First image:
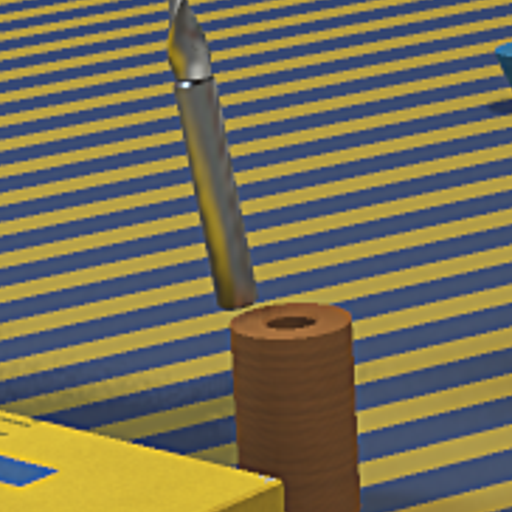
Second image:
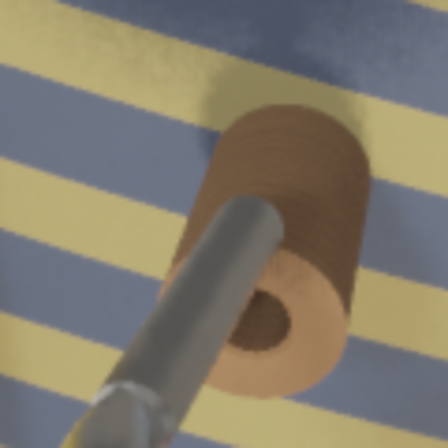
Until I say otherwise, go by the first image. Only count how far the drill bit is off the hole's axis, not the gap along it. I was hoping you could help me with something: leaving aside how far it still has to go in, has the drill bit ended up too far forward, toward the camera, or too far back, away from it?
back
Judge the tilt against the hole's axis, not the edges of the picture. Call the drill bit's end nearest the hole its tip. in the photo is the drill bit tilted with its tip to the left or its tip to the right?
right
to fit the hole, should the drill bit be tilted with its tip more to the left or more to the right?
left
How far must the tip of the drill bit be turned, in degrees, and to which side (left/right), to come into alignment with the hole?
8 degrees, left
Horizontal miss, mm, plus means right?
-8.9 mm
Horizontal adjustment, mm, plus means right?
8.9 mm
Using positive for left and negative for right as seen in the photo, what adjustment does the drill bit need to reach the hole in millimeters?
-8.9 mm
